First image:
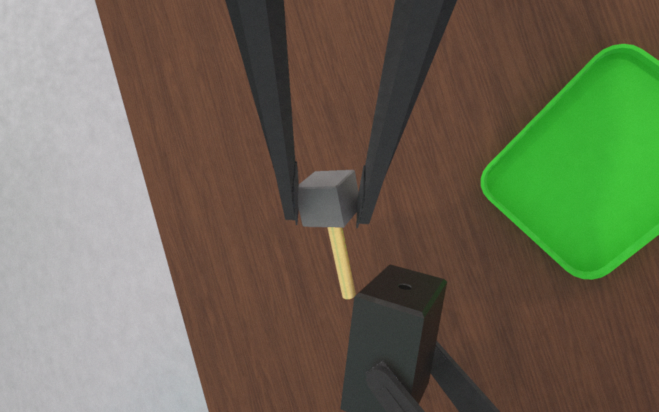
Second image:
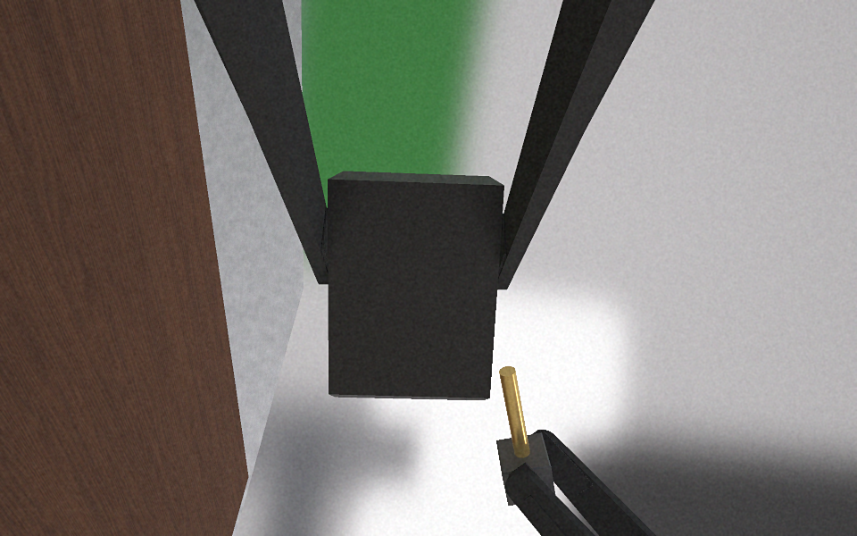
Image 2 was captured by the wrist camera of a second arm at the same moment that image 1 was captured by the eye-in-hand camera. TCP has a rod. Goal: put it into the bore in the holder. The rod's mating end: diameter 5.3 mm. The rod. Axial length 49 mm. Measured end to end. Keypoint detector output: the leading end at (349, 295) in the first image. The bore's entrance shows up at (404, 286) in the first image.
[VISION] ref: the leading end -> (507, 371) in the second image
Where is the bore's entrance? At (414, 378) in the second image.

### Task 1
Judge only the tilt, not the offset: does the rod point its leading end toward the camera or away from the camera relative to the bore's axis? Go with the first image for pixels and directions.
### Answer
away
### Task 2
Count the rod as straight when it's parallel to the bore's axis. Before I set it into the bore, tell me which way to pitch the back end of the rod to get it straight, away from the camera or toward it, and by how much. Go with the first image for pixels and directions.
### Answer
Away from the camera by 10.6°
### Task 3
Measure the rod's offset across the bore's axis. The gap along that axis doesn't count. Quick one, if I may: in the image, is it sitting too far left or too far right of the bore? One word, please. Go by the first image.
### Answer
left
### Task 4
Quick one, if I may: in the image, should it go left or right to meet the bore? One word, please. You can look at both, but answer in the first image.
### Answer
right
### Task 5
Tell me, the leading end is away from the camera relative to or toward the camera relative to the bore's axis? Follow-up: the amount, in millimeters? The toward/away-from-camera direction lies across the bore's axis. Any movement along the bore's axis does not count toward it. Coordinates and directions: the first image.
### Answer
23.8 mm toward
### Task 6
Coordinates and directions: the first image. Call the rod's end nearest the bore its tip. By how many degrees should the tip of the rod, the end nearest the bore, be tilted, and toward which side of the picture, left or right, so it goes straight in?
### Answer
15.1° to the left
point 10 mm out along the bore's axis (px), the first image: (408, 265)
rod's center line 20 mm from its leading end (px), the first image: (339, 251)
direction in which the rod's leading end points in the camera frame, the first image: [0.19, 0.91, 0.37]
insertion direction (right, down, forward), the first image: [-0.10, 0.96, 0.25]
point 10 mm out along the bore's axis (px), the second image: (413, 410)
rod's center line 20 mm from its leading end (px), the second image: (516, 420)
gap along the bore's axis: 3.1 mm
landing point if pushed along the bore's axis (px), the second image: (507, 361)
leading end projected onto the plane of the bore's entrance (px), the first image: (348, 302)
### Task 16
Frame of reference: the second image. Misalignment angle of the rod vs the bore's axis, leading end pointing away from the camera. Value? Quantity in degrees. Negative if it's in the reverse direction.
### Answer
-13.0
